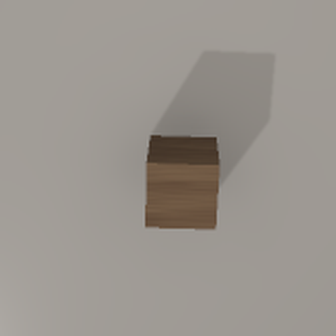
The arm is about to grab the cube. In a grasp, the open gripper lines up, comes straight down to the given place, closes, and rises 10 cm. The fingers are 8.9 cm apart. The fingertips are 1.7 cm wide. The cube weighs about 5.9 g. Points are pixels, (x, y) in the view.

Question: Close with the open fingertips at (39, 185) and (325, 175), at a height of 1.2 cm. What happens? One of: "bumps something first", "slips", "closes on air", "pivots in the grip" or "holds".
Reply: holds
